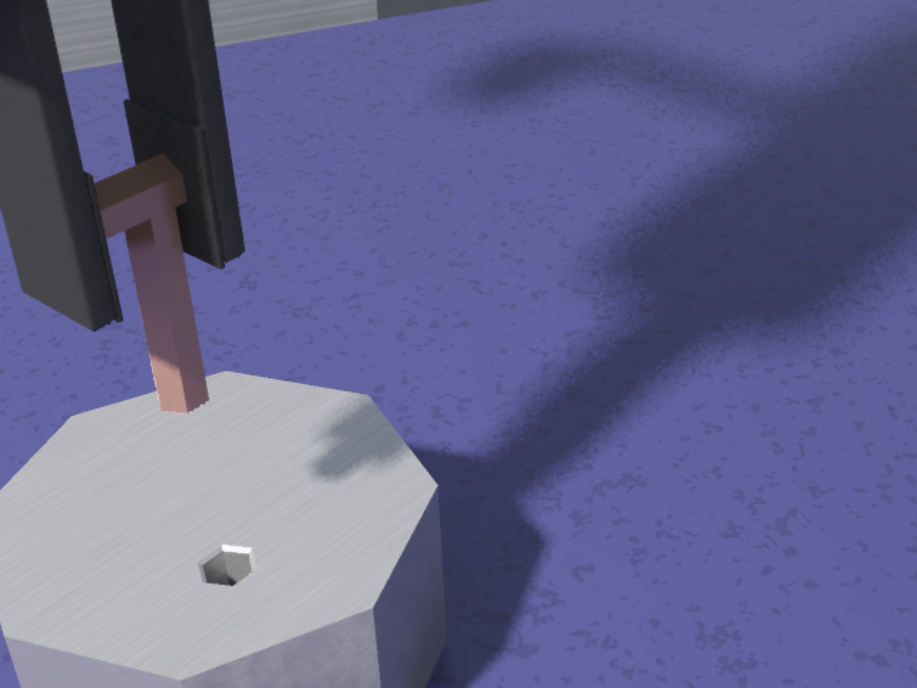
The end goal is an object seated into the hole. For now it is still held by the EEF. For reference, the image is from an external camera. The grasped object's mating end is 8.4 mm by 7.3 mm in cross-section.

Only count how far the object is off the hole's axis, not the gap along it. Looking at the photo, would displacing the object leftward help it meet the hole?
No
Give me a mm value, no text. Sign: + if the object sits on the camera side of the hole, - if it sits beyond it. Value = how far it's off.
-2
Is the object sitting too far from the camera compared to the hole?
Yes
